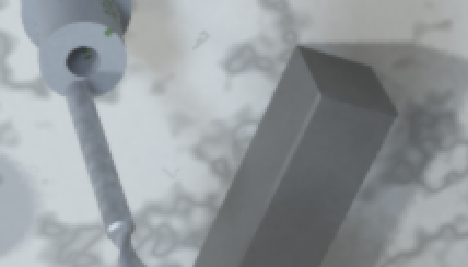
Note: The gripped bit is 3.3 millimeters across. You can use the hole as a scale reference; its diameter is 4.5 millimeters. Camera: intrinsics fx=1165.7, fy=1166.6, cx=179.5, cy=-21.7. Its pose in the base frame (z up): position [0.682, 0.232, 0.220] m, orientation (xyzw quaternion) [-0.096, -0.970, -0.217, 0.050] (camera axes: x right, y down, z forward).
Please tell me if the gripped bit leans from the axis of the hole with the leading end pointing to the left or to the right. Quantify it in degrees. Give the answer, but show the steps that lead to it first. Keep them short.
Leading end at (76, 88)
20 mm back along its center line: (113, 206)
If it were straight, that would be at (86, 178)
The difference has a component of 23.1 px to the right
At about 8.89 px/mm, that's 23.1 / 8.89 = 2.6 mm
Its tail end leans asin(2.6 / 20) = 7° that way, so its leading end points to the left
Answer: left, 7°
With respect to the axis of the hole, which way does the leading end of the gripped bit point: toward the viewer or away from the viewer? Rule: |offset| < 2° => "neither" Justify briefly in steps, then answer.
If it were straight, the gripped bit would be seen about 30° from end-on
It's seen about 45° from end-on
Its tail end leans 45 - 30 = 15° away from the viewer, so its leading end points toward the viewer
Answer: toward
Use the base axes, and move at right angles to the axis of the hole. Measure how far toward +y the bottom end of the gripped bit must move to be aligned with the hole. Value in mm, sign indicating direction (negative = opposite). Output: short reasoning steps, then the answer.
Move to the right ≈ 1.3 mm, along [-1.00, 0.09, 0.00]
Move away from the viewer ≈ -2.9 mm, along [0.09, 1.00, 0.00]
y: 1.3 × 0.09 + -2.9 × 1.0 = -2.8 mm
Answer: -2.8
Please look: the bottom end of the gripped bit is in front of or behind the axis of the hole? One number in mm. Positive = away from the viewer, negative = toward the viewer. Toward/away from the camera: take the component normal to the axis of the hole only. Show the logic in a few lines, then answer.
Leading end at (76, 88), hole at (83, 61)
Gap along the axis ≈ 1.6 mm
Pushed straight in, it lands at (75, 82)
Its miss has a component of 19.9 px away from the viewer
Scale that way ≈ 6.85 px/mm
Offset = 19.9 / 6.85 = 2.9 mm
Answer: 2.9
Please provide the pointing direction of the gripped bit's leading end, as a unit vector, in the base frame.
[0.11, -0.26, -0.96]
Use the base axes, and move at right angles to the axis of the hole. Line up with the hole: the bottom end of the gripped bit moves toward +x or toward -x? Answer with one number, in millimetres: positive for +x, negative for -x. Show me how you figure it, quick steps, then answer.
Move to the right ≈ 1.3 mm, along [-1.00, 0.09, 0.00]
Move away from the viewer ≈ -2.9 mm, along [0.09, 1.00, 0.00]
x: 1.3 × -1.0 + -2.9 × 0.09 = -1.6 mm
Answer: -1.6
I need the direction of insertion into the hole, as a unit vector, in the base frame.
[0.00, 0.00, -1.00]
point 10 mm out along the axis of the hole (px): (88, 101)
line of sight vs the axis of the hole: 29°
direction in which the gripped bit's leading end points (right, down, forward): [-0.28, -0.60, 0.75]
